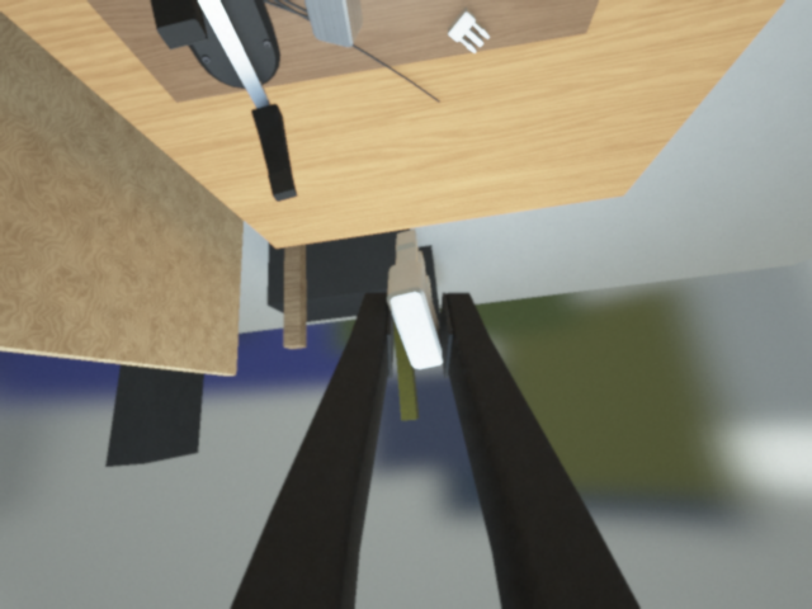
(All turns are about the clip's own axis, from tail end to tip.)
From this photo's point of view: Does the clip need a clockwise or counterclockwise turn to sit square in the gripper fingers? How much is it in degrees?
15.8° clockwise

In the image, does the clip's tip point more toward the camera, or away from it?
away

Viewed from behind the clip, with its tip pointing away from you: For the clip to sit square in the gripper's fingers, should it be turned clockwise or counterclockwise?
clockwise

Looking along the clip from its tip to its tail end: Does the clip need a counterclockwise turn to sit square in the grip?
yes

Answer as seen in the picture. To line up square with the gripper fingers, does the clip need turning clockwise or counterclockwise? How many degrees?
15.8° clockwise
